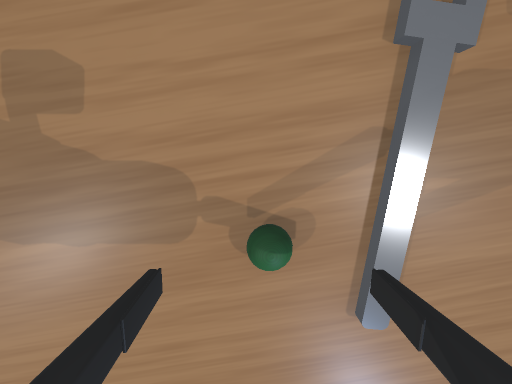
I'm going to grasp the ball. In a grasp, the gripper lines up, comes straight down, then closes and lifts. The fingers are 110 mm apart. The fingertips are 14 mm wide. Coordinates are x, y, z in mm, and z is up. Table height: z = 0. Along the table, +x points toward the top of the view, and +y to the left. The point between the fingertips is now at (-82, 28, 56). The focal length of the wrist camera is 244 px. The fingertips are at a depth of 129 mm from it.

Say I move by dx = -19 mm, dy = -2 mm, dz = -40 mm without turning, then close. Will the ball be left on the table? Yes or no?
Yes

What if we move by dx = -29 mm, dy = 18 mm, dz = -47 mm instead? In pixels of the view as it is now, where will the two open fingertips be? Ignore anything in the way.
(162, 282) and (313, 283)

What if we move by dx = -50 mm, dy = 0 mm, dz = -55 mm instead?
(191, 301) and (331, 301)

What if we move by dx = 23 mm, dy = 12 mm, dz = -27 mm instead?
(155, 222) and (333, 224)

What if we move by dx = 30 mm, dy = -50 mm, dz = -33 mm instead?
(256, 208) and (426, 209)

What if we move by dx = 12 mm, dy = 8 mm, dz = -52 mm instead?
(175, 226) and (327, 227)

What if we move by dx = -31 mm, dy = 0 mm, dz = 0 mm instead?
(166, 333) and (366, 332)

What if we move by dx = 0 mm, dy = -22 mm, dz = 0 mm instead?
(205, 279) and (412, 279)
